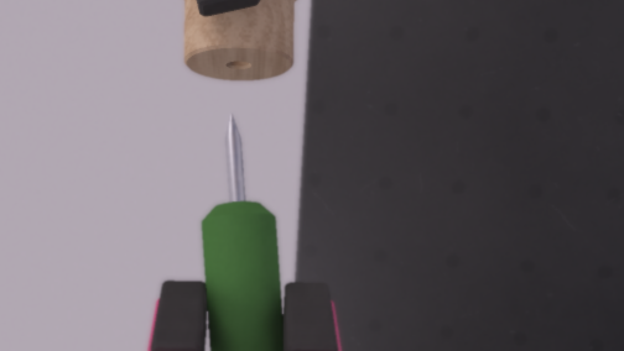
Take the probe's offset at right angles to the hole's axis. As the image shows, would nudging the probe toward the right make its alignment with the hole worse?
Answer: No

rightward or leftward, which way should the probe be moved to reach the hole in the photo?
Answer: rightward

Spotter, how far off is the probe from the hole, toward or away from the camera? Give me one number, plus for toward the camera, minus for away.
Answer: +6.2 mm

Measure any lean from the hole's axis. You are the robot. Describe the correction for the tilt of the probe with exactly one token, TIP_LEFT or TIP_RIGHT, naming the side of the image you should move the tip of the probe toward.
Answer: TIP_RIGHT

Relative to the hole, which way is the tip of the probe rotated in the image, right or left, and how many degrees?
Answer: Left, 5 degrees

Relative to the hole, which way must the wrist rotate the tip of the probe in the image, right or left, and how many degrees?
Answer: Right, 5 degrees
